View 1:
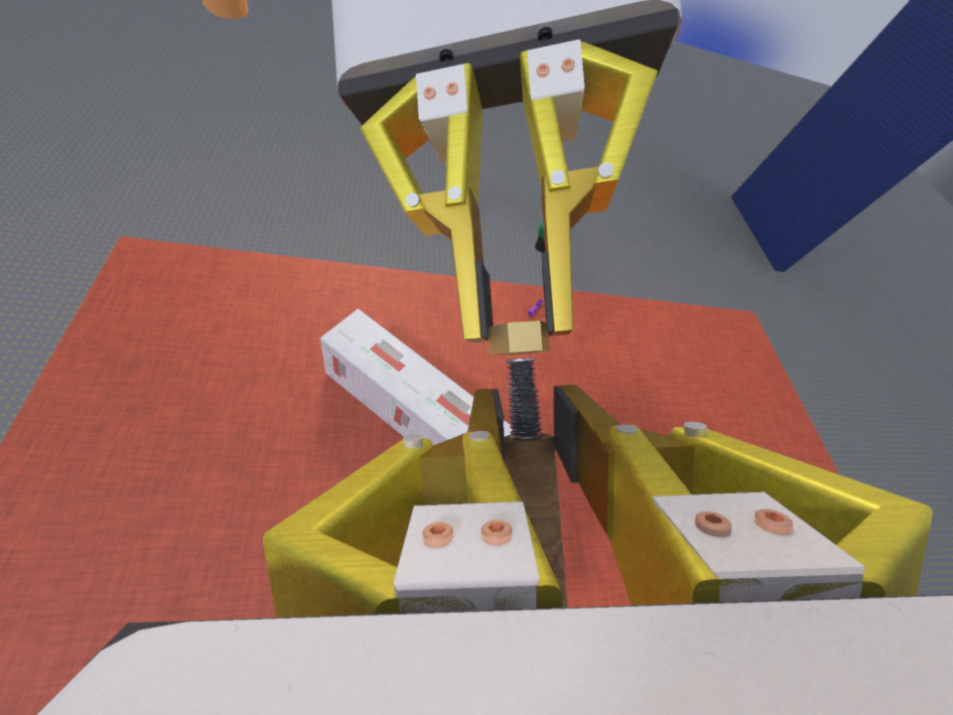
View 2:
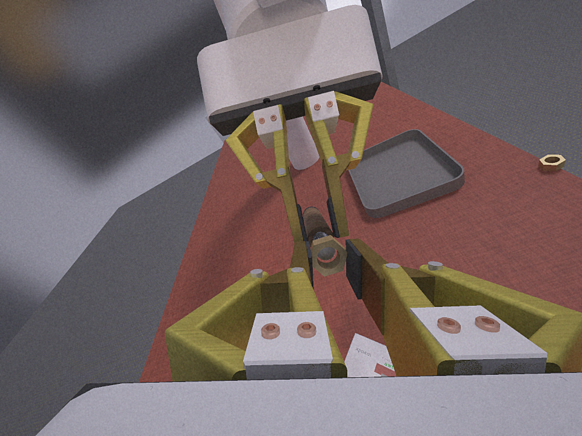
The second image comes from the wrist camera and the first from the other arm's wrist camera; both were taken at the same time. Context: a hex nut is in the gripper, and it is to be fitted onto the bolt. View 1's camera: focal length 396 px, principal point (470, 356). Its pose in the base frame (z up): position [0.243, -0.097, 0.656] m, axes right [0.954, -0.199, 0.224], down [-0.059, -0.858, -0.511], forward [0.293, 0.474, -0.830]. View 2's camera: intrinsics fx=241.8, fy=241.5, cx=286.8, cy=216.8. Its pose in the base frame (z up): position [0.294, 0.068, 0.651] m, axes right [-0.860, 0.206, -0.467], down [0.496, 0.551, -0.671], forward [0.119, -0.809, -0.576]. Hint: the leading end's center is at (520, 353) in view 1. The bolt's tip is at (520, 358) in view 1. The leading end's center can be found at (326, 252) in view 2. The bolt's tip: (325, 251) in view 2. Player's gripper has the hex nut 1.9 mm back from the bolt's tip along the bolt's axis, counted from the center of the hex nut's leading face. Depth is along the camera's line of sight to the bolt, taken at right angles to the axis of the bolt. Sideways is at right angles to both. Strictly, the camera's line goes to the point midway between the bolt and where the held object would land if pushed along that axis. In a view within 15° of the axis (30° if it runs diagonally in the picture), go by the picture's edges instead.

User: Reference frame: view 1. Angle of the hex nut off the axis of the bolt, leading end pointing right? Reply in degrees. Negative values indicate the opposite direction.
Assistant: 0
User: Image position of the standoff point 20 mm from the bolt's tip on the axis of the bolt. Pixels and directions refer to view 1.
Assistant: (516, 303)
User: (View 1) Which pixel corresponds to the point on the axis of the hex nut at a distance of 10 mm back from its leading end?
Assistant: (517, 325)
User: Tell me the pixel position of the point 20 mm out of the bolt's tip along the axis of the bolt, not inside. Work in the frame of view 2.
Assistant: (330, 263)
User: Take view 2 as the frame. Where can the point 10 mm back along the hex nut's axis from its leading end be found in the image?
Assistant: (328, 258)
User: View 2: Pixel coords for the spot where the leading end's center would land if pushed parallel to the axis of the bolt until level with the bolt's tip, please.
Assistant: (325, 251)
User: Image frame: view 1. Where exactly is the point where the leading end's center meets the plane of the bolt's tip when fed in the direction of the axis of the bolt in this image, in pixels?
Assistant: (520, 358)
